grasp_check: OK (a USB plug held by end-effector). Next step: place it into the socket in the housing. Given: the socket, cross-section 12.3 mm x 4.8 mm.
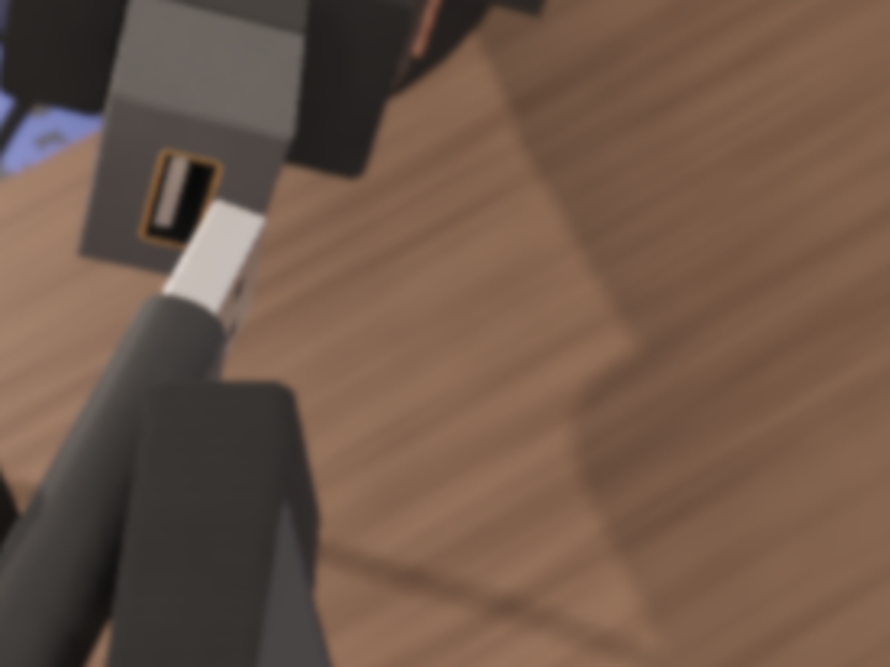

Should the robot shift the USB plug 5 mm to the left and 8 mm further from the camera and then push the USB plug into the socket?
Not yet. Swing the USB plug's back end 15° to the right and 3° further from the camera, pivoting on its leading end. Roll it 6° clockwise, as seen from its back end. Then make that move, and slide it straight in.
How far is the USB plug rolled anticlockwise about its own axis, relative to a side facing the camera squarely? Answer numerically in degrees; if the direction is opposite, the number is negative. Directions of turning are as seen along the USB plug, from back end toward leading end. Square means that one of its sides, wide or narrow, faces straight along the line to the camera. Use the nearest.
12
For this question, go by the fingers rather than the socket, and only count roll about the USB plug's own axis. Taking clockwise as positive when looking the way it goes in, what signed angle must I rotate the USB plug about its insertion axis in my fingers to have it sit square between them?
-15°
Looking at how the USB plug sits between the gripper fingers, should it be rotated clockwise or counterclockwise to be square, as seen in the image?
Counterclockwise
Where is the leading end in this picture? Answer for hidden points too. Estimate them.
(234, 255)
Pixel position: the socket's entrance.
(179, 201)
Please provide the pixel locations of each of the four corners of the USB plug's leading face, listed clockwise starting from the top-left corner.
(216, 197), (267, 216), (251, 309), (203, 291)
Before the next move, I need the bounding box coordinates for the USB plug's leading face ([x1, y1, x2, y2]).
[203, 197, 267, 309]
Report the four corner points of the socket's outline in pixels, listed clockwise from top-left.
(165, 152), (218, 164), (192, 247), (143, 236)
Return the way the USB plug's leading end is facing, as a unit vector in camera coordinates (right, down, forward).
[0.25, -0.73, 0.63]
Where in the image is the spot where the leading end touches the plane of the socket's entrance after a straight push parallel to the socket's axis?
(246, 155)
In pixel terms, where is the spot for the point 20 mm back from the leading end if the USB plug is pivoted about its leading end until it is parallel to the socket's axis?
(209, 450)
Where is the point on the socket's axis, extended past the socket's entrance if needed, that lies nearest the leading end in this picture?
(164, 300)
